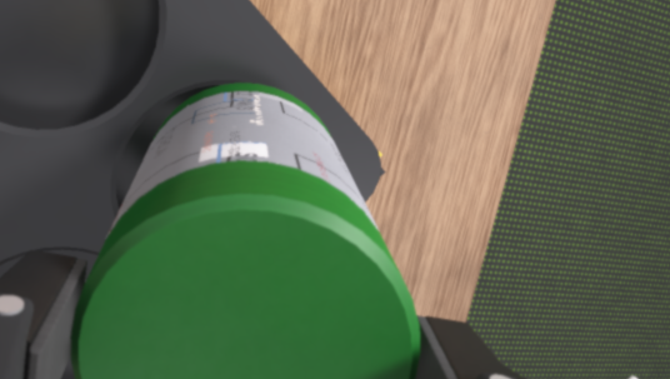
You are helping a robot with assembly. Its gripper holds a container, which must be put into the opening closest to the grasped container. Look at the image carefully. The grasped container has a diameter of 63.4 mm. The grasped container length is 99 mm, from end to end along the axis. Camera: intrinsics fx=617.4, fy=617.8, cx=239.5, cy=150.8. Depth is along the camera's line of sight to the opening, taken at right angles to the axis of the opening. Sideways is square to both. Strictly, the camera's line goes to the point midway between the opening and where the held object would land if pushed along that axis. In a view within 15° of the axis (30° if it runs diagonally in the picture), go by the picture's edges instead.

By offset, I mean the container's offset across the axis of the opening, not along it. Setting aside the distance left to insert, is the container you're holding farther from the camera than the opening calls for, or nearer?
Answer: Nearer
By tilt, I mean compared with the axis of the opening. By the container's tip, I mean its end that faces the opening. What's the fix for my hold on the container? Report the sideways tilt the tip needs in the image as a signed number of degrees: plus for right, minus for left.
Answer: -11°
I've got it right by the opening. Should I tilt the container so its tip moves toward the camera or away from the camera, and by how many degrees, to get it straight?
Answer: Tip toward the camera, 8°
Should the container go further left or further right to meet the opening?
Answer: left
